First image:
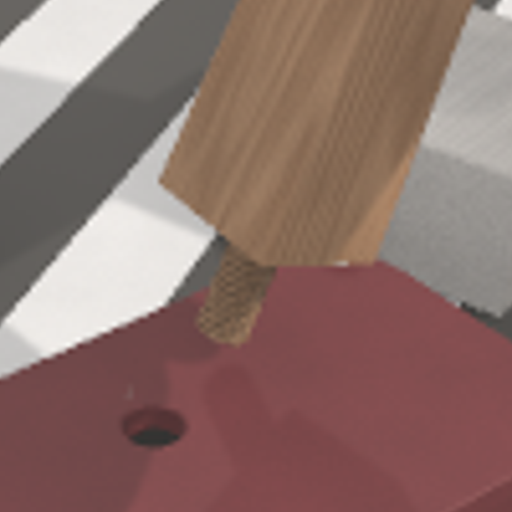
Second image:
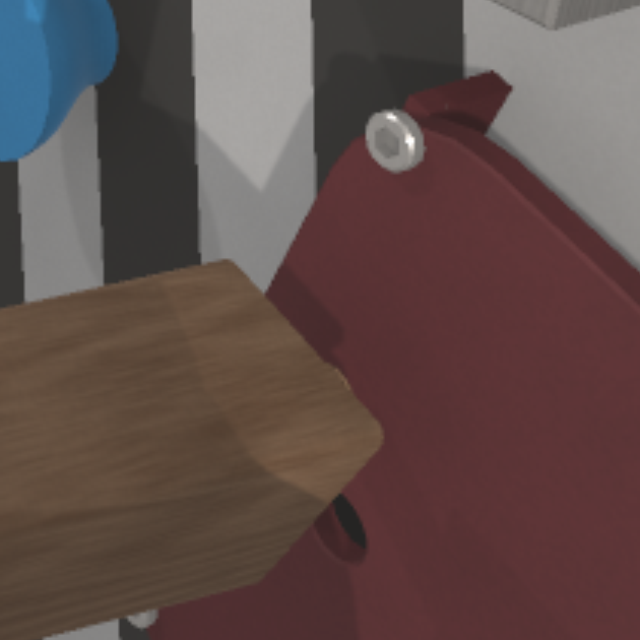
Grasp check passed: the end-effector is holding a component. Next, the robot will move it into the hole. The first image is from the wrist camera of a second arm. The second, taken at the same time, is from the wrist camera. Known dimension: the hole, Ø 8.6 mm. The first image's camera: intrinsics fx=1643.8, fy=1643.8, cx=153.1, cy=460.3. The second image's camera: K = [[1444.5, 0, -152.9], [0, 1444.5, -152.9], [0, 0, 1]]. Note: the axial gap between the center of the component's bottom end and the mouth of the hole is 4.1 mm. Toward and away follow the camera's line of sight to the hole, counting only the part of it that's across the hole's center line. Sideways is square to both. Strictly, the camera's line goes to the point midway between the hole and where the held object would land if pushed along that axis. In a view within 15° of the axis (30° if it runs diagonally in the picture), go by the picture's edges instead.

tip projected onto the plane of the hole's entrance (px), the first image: (220, 354)
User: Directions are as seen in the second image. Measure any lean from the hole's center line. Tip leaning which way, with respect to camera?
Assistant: Away from the camera.
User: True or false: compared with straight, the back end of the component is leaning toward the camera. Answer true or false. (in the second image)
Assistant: true
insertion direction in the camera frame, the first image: [-0.01, 0.75, 0.66]
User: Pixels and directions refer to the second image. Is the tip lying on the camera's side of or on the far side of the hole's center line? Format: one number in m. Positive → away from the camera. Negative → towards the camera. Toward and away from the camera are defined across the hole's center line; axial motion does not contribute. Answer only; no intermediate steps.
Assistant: -0.0141
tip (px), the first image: (221, 331)
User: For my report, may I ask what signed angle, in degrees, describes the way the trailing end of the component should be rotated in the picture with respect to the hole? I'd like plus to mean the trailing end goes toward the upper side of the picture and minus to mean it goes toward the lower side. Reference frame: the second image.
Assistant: -4°
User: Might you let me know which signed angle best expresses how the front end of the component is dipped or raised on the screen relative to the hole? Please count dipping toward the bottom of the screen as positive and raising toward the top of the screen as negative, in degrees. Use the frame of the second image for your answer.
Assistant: +4°
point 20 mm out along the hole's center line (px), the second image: (206, 588)
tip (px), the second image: (323, 397)
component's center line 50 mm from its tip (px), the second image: (44, 464)
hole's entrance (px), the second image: (335, 525)
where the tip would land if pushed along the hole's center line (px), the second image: (349, 386)
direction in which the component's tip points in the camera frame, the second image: [0.72, 0.14, 0.68]
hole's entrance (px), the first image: (153, 425)
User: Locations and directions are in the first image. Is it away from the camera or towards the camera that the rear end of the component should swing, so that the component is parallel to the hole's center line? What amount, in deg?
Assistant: towards, 11 degrees
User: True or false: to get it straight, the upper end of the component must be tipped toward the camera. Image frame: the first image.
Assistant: True
